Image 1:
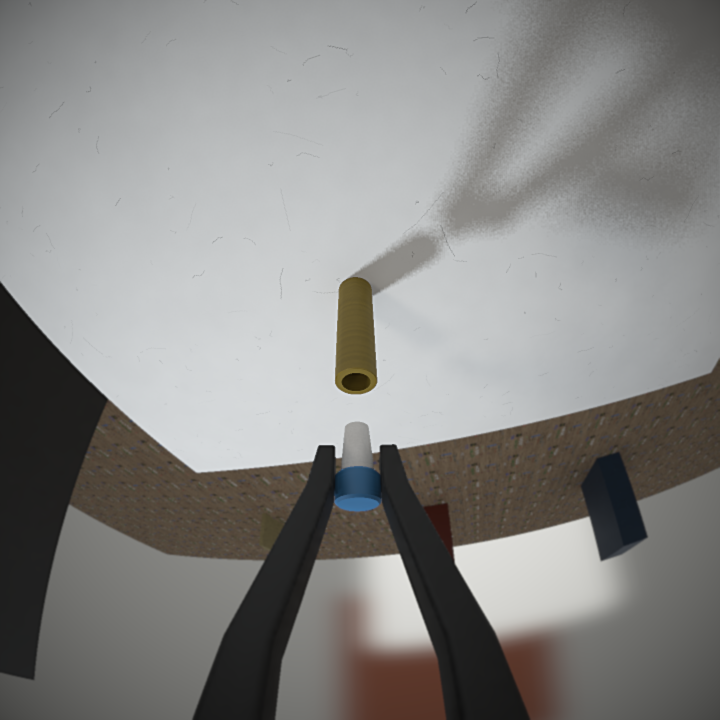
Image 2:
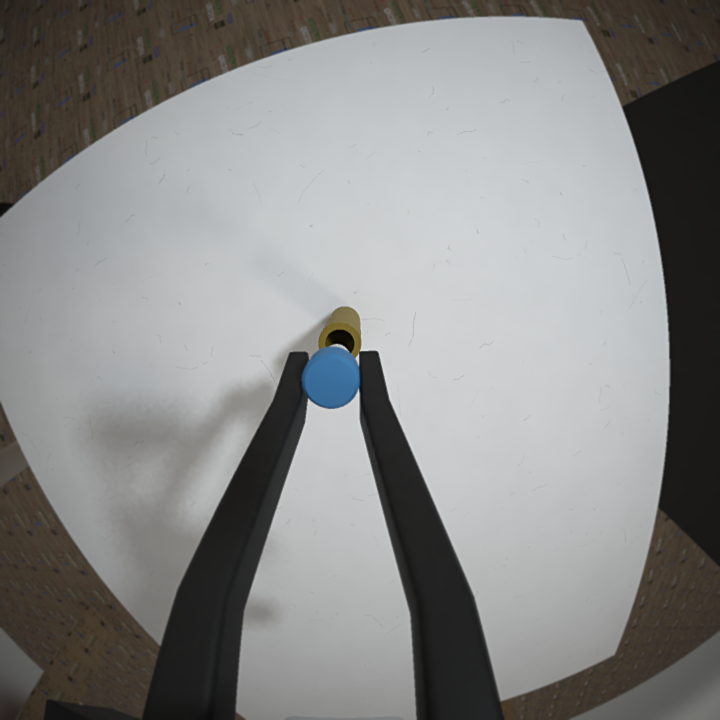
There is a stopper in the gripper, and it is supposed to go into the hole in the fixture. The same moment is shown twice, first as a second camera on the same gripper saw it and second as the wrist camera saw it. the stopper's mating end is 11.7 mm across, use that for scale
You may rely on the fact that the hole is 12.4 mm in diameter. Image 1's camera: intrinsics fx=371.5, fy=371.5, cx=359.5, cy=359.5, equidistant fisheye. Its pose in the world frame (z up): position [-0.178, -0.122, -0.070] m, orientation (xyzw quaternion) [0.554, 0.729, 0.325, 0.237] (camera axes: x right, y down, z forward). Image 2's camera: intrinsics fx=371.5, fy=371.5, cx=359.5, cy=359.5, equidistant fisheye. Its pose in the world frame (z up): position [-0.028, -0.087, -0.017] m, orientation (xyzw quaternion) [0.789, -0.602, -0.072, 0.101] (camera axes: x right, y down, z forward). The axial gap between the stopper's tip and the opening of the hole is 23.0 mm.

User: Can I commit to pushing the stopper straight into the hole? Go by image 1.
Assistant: Yes. It's lined up and straight, so slide it straight in.
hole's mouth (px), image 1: (356, 382)
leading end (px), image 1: (356, 428)
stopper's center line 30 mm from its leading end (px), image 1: (358, 500)
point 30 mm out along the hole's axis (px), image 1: (356, 443)
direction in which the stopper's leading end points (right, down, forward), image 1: [-0.02, -0.74, 0.67]
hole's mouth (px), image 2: (339, 343)
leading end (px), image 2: (336, 356)
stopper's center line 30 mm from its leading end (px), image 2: (330, 381)
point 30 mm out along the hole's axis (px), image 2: (335, 361)
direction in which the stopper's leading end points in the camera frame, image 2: [0.00, -0.24, 0.97]
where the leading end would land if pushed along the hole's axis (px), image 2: (339, 343)
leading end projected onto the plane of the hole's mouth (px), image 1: (356, 382)
